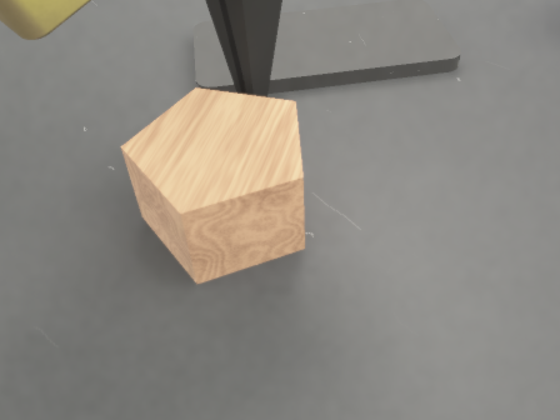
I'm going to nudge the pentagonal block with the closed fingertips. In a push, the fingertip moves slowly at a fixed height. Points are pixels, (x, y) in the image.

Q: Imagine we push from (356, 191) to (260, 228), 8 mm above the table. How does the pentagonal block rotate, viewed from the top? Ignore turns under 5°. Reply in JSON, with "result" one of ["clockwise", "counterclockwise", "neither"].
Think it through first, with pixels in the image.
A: In the image, it goes mostly left.
The center of mass is at (225, 178). Projected to the push's height, it's at (228, 198).
The push's line passes below the center of mass.
Pushing left, below the center of mass, turns it clockwise.
Answer: {"result": "clockwise"}
